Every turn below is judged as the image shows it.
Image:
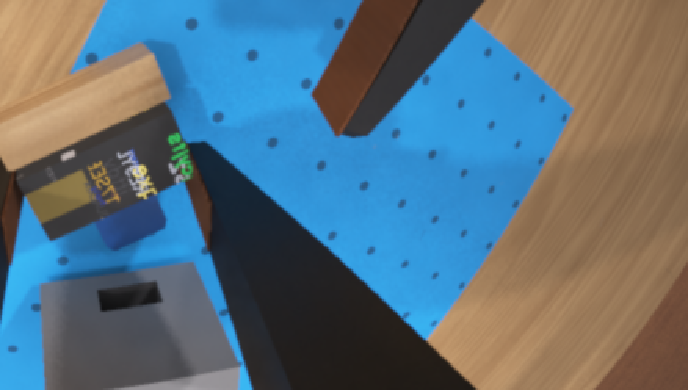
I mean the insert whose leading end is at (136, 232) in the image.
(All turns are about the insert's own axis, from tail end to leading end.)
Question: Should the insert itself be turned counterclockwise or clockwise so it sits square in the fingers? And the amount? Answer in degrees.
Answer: 8° clockwise
